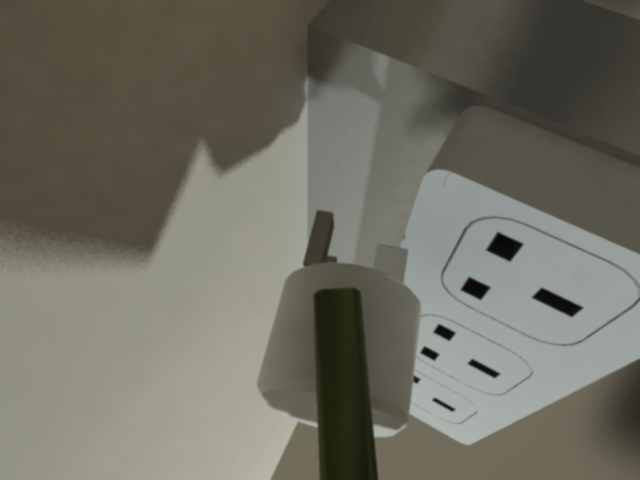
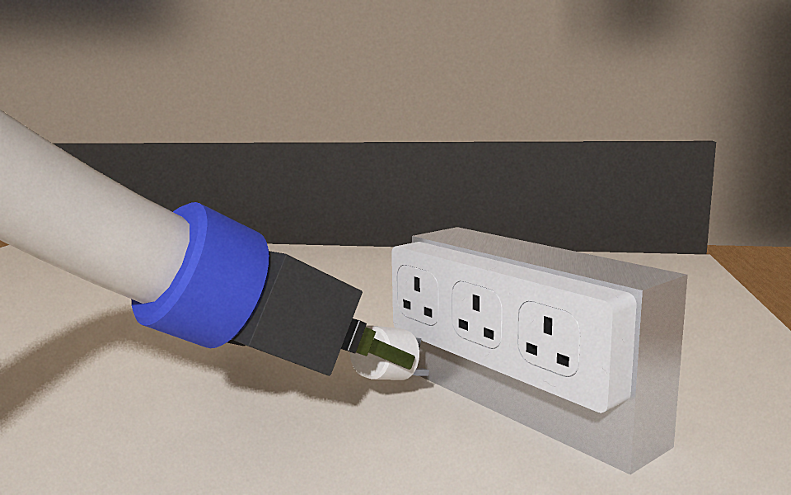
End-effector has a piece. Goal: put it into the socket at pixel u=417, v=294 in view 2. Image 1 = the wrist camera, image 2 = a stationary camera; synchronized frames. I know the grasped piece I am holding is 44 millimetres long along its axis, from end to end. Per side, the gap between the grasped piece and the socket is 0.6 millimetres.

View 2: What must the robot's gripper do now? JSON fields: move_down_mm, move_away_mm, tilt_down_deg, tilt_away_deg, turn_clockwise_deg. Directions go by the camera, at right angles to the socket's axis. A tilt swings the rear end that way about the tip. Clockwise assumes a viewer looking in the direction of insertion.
{"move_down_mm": -38.7, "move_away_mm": -11.3, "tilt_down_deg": 16, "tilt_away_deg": 8, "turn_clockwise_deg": 5}
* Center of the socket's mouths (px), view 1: (526, 287)
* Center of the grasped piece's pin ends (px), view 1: (364, 245)
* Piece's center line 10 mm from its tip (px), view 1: (357, 278)
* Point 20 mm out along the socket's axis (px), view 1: (497, 359)
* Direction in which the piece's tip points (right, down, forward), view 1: [0.21, -0.84, 0.49]
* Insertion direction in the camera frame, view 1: [0.50, -0.74, 0.45]
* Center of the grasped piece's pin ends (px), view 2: (417, 354)
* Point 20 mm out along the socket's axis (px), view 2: (394, 300)
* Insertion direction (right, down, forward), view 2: [0.78, -0.16, 0.61]
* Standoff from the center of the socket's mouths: 5.9 mm
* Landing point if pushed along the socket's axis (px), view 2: (423, 352)
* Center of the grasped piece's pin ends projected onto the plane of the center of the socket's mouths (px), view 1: (374, 228)

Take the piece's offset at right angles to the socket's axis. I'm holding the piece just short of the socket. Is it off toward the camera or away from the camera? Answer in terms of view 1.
It's off away from the camera.
